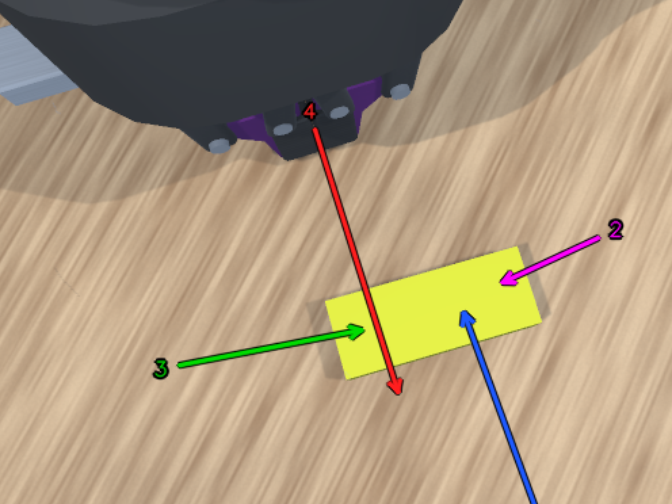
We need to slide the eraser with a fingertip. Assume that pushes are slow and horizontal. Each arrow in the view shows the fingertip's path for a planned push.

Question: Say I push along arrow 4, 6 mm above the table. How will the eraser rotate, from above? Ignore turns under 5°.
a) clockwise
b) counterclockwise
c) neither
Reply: b
